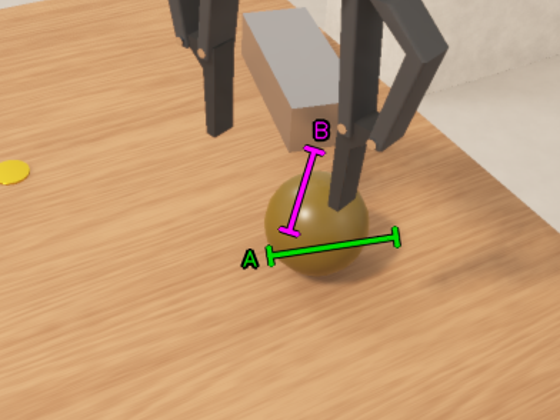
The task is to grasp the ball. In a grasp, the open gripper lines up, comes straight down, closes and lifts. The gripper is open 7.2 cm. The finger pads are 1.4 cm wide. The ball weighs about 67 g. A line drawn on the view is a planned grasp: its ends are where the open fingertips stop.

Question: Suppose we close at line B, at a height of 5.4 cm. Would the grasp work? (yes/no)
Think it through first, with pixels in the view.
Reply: Open fingertips: (289, 231) and (314, 150)
Way in: clear.
The fingers overlap it by 0.6 cm from their tips.
They meet a corner or a slope.
That's too steep for friction to hold.
Answer: no
